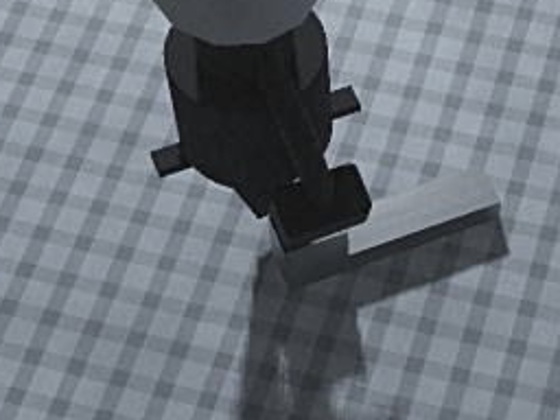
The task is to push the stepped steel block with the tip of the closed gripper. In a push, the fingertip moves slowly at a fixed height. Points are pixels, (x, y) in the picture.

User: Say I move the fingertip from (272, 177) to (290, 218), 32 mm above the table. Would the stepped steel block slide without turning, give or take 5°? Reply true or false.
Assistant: false

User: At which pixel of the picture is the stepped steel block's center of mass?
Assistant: (363, 229)

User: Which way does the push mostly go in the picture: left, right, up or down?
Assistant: down
